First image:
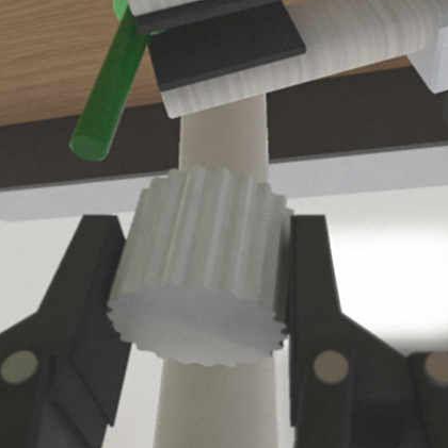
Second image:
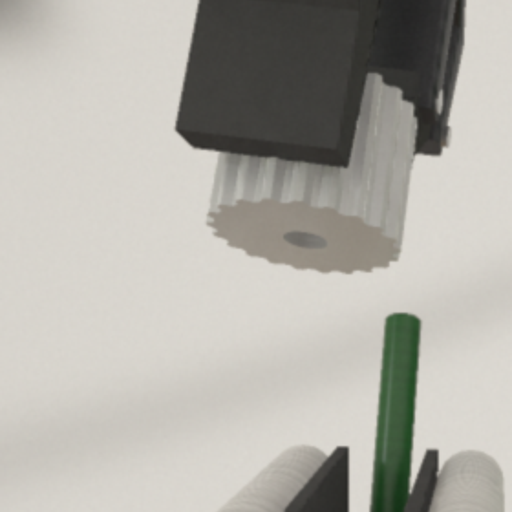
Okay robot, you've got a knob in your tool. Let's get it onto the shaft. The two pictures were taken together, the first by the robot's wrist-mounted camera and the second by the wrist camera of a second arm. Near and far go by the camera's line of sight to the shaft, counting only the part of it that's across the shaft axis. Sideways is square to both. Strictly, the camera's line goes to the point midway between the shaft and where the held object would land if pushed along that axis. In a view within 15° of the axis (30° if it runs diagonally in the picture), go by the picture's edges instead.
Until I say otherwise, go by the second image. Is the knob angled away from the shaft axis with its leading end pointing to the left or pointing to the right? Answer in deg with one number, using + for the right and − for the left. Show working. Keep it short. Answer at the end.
Leading end at [305, 240]
10 mm back along its center line: [314, 184]
If it were straight, that would be at [311, 184]
The difference has a component of 2.5 px to the right
At about 6.22 px/mm, that's 2.5 / 6.22 = 0.4 mm
Its tail end leans asin(0.4 / 10) = 2° that way, so its leading end points to the left
=> -2

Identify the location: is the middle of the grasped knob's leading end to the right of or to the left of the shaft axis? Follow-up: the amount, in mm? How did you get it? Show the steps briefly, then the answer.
Leading end at [305, 240], shaft at [403, 317]
Gap along the axis ≈ 5.1 mm
Pushed straight on, it lands at [302, 269]
Its miss has a component of 104.2 px to the left
Scale that way ≈ 5.81 px/mm
Offset = 104.2 / 5.81 = 17.9 mm
=> left, 17.9 mm

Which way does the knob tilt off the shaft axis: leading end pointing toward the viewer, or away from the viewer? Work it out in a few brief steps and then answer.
Leading end at [305, 240]
10 mm back along its center line: [314, 184]
If it were straight, that would be at [311, 184]
The difference has a component of 0.7 px toward the viewer
At about 2.74 px/mm, that's 0.7 / 2.74 = 0.3 mm
Its tail end leans asin(0.3 / 10) = 2° that way, so its leading end points away from the viewer
=> away

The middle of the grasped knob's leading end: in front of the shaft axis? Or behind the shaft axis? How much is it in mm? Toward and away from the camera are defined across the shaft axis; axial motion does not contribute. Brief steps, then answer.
The second image: leading end at [305, 240], shaft at [403, 317]
The first image: leading end at [217, 218], shaft at [87, 151]
Let g be the gap along the axis, d the offset away from the second image's camera, and s the offset to the right in the second image
s ≈ -17.9 mm
In the second image it looks 11.1 mm out along the axis: 0.95 g - 0.3 d - 0.02 s = 11.1
In the first image it looks 26.9 mm across the axis (right is positive): -0.72 d - 0.69 s = 26.9
Solving: g = 4.9 mm, d = -20.2 mm
=> in front, 20.2 mm
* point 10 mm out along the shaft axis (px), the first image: [70, 193]
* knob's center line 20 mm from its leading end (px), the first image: [200, 309]
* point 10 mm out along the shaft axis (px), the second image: [407, 267]
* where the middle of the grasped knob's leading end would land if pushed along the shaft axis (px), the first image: [221, 198]

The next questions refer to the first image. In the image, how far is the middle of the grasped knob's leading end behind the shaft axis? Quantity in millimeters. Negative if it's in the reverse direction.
3.1

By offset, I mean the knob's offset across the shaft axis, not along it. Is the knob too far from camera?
Yes
